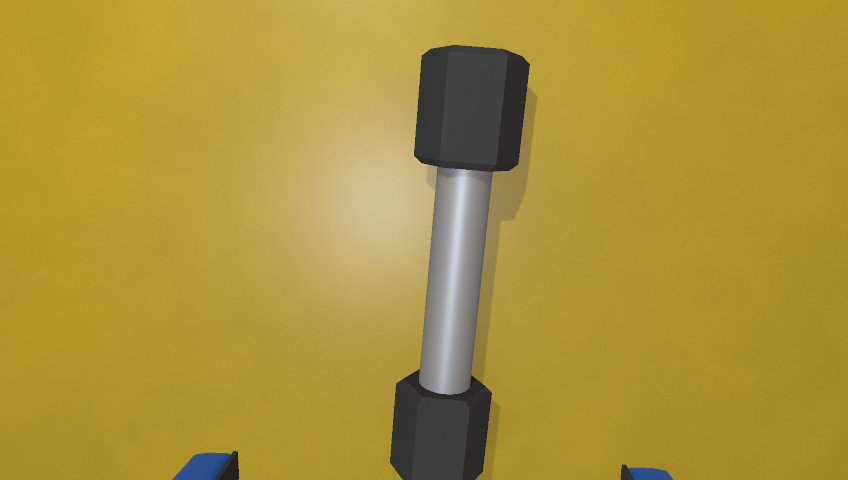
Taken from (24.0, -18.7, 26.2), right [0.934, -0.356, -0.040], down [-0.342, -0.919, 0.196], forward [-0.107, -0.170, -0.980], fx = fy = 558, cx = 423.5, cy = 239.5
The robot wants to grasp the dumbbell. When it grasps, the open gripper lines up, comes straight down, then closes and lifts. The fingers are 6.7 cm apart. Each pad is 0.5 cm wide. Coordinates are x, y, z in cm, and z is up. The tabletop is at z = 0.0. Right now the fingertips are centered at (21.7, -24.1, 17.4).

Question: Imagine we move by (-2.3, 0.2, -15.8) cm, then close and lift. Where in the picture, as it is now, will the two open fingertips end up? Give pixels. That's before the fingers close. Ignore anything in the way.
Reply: (317, 273) and (463, 276)

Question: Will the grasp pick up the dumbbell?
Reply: No
